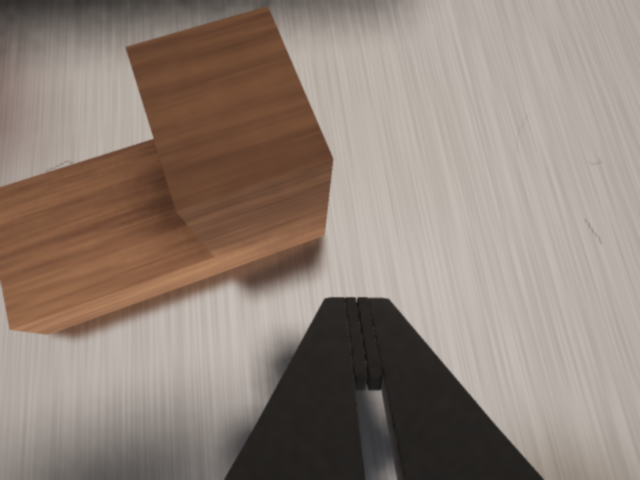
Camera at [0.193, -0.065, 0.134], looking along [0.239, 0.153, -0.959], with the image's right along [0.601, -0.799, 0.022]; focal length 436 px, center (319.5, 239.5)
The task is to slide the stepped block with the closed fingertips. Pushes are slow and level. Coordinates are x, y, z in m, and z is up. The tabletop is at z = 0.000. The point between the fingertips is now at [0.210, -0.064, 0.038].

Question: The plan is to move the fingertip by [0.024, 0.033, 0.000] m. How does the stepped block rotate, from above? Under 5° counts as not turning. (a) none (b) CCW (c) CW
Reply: b

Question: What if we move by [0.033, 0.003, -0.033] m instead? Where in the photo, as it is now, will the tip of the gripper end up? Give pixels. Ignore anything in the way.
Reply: [400, 228]

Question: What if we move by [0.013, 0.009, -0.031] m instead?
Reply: [346, 264]

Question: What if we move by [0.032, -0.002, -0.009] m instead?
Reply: [430, 212]

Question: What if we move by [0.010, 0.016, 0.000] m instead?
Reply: [324, 225]

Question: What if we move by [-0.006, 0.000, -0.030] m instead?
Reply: [333, 335]

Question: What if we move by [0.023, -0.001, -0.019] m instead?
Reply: [400, 246]

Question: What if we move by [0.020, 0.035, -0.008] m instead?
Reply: [287, 165]
